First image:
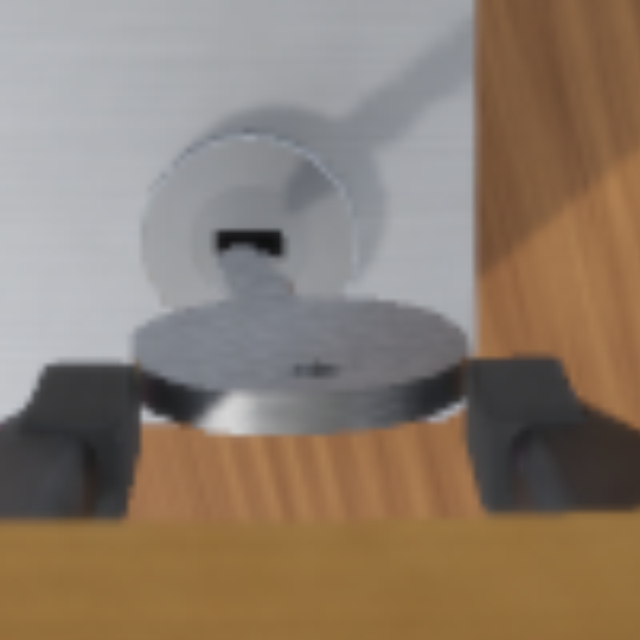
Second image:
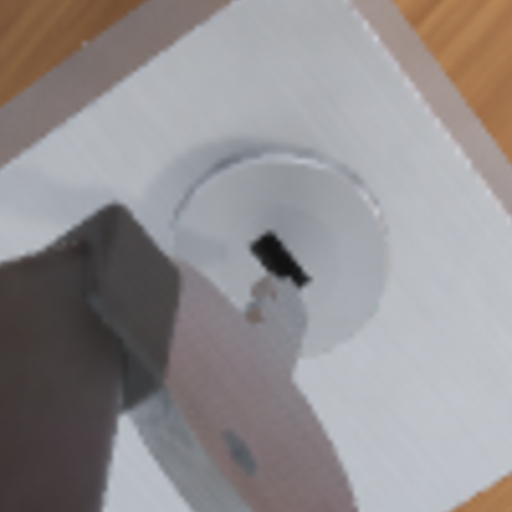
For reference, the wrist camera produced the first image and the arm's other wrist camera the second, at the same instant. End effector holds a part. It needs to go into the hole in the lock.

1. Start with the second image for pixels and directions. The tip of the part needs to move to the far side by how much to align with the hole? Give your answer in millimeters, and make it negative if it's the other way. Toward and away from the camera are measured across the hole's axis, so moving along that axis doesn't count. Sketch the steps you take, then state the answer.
The second image: tip at (282, 289), hole at (279, 263)
The first image: tip at (242, 257), hole at (249, 243)
Let g be the gap along the axis, d the offset away from the second image's camera, and s the offset to the right in the second image
s ≈ 0.4 mm
In the second image it looks 2.5 mm out along the axis: 0.39 g + 0.92 d = 2.5
In the first image it looks 1.4 mm out along the axis: 0.24 g - 0.5 d + 0.83 s = 1.4
Solving: g = 5.4 mm, d = 0.4 mm
Answer: -0.4
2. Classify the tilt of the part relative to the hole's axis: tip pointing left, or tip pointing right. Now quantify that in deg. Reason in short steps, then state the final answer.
Tip at (282, 289)
30 mm back along its center line: (244, 398)
If it were straight, that would be at (281, 441)
The difference has a component of 37.1 px left
At about 12.73 px/mm, that's 37.1 / 12.73 = 2.9 mm
Its tail end leans asin(2.9 / 30) = 6° that way, so its tip points right
Answer: Right, 6 degrees
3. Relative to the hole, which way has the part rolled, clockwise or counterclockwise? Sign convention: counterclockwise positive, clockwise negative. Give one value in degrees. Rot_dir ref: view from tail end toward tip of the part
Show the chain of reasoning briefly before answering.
Across its tip, its midline runs from (277, 281) to (288, 296)
Matched to the hole, that would run from (277, 281) to (288, 296)
So it's rolled about 0°
Answer: 0
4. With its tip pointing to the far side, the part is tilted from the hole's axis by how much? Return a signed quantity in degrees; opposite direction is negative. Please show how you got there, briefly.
If it were straight, the part would be seen about 24° from end-on
It's seen about 18° from end-on
Its tail end leans 24 - 18 = 6° to the near side, so its tip points to the far side
Answer: 6
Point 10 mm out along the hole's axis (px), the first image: (247, 268)
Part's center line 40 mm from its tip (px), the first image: (308, 377)
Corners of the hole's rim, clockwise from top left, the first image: (215, 229), (283, 229), (283, 257), (215, 258)
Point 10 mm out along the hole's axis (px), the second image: (278, 304)
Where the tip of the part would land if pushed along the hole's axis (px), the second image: (283, 267)
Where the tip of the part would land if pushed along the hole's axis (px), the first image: (244, 244)
